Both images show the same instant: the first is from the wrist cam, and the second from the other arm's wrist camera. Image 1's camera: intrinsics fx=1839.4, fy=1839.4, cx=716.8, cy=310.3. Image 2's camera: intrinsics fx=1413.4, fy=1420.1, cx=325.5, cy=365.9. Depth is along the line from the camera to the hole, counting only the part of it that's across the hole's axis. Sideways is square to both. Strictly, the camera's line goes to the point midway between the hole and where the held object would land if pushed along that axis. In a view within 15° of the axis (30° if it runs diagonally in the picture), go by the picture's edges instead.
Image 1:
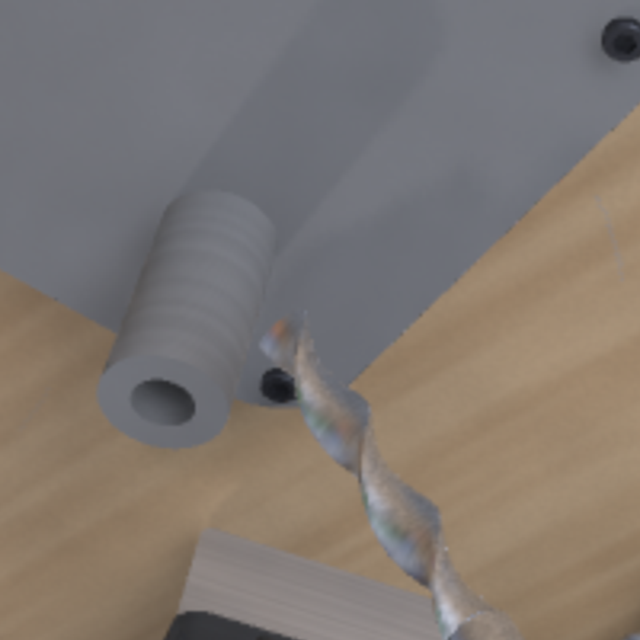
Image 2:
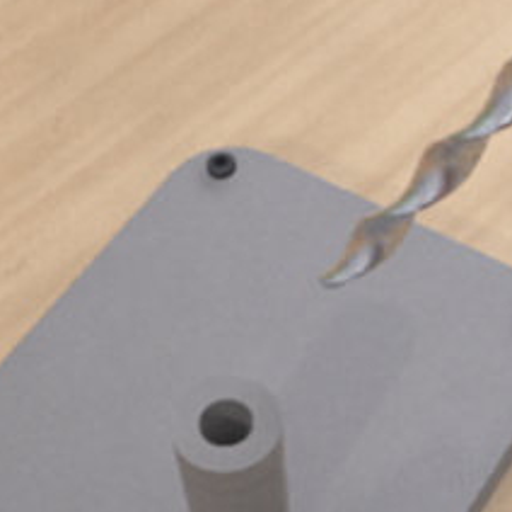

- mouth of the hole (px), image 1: (162, 403)
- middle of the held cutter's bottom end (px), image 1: (283, 329)
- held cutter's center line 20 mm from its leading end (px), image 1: (390, 495)
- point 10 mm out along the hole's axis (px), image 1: (134, 487)
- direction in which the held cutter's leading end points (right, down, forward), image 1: [-0.53, -0.60, 0.59]
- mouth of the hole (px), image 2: (226, 422)
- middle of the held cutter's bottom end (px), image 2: (335, 277)
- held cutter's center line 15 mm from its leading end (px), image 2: (417, 192)
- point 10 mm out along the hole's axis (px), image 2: (216, 366)
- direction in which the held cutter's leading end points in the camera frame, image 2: [-0.51, 0.49, 0.70]
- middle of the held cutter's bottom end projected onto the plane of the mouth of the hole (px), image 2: (336, 303)
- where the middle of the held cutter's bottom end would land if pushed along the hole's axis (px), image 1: (293, 293)

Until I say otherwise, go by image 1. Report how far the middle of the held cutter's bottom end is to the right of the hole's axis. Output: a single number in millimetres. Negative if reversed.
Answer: 7

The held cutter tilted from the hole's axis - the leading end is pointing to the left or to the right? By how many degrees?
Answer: 31° left

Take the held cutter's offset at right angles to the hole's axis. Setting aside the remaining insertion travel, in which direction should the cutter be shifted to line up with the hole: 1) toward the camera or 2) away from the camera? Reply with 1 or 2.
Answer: 2

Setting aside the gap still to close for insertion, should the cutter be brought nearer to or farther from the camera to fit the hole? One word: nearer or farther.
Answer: farther

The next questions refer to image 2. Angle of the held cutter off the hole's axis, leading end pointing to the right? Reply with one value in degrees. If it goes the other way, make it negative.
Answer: -33
